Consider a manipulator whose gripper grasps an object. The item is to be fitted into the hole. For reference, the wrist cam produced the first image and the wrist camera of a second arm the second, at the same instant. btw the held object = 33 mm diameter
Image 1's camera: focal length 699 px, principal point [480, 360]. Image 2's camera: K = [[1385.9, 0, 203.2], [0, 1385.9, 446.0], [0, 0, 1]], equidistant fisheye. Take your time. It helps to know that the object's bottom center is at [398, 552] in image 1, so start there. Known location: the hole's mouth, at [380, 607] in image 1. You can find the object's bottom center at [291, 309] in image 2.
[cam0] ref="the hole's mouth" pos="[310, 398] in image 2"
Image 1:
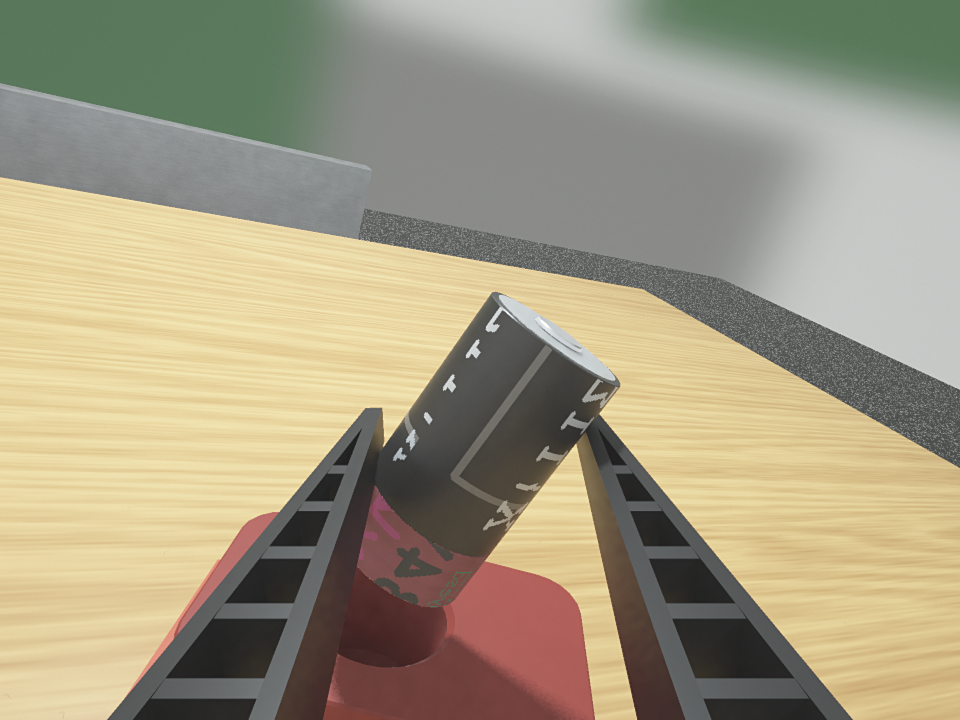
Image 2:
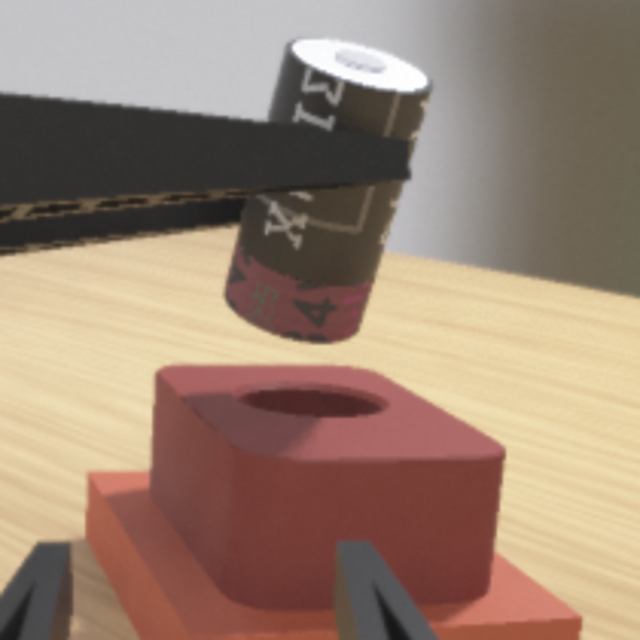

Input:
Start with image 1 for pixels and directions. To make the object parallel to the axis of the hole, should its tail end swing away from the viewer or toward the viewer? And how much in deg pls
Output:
5° toward
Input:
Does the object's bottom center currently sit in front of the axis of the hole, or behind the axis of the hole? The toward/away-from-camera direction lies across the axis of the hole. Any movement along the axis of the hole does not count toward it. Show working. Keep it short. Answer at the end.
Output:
Image 1: bottom at [398, 552], hole at [380, 607]
Image 2: bottom at [291, 309], hole at [310, 398]
Let g be the gap along the axis, d the offset away from image 1's camera, and s the offset to the right in image 1
s ≈ 0.7 mm
In image 1 it looks 12.4 mm out along the axis: 0.77 g + 0.64 d = 12.4
In image 2 it looks -5.8 mm across the axis (right is positive): 0.94 d + 0.34 s = -5.8
Solving: g = 21.4 mm, d = -6.4 mm
=> in front
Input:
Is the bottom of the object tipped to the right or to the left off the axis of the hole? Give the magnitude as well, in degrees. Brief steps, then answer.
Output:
Bottom at [398, 552]
50 mm back along its center line: [526, 378]
If it were straight, that would be at [452, 350]
The difference has a component of 80.4 px to the right
At about 4.81 px/mm, that's 80.4 / 4.81 = 16.7 mm
Its tail end leans asin(16.7 / 50) = 20° that way, so its bottom points to the left
=> 20° left
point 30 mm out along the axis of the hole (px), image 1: [407, 505]
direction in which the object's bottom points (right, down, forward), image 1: [-0.57, 0.79, 0.22]
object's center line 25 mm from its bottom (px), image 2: [318, 212]
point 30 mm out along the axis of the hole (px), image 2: [319, 273]
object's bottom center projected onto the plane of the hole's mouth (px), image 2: [285, 399]
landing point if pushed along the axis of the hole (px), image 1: [378, 626]
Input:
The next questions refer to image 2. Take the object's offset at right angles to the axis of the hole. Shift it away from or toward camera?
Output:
Away
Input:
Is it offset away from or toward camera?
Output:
Toward
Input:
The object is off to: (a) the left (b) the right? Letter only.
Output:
a
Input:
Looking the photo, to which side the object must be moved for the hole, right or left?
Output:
Right
